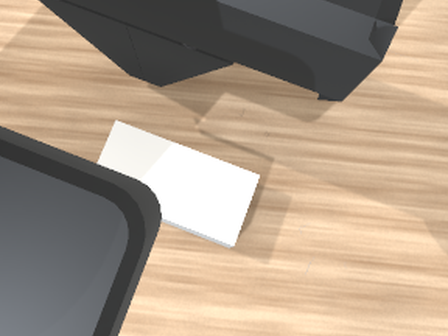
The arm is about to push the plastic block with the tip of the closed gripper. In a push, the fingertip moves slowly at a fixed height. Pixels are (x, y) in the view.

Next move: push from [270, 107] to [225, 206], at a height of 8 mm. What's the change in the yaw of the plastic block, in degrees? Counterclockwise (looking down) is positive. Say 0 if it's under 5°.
-31
